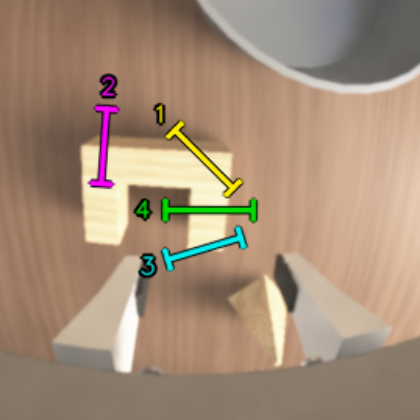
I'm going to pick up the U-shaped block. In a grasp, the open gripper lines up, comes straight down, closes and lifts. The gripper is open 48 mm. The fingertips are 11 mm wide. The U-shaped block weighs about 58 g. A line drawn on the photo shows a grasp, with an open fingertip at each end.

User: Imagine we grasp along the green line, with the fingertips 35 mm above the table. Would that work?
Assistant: No.
